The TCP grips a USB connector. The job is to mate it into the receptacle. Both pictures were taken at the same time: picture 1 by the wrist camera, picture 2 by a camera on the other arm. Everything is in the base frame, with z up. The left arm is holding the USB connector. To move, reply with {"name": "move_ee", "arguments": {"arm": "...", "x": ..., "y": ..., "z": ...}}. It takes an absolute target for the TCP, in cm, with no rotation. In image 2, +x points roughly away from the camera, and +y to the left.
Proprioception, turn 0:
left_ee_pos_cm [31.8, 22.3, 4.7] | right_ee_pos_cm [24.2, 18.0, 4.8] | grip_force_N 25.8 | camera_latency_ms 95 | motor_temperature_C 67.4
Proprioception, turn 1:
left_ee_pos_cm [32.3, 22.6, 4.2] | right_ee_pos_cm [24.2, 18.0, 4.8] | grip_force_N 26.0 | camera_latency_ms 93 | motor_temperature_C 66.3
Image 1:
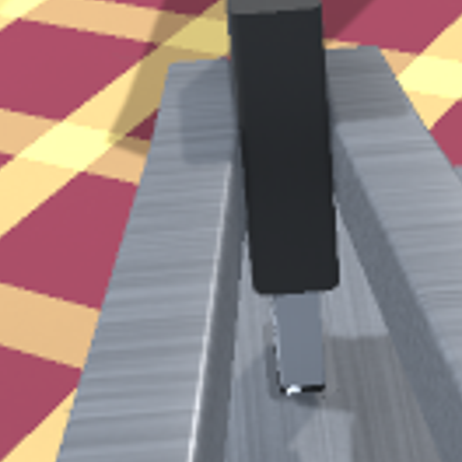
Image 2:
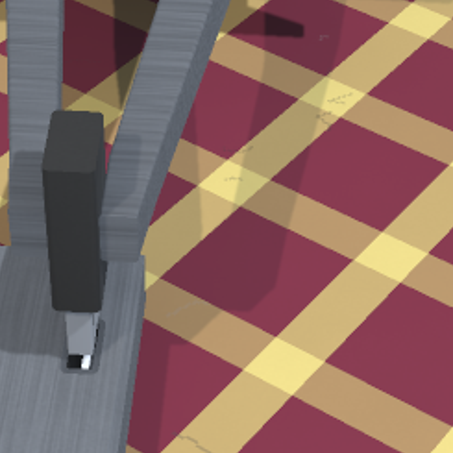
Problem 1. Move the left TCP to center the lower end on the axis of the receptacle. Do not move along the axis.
{"name": "move_ee", "arguments": {"arm": "left", "x": 32.1, "y": 22.6, "z": 4.2}}
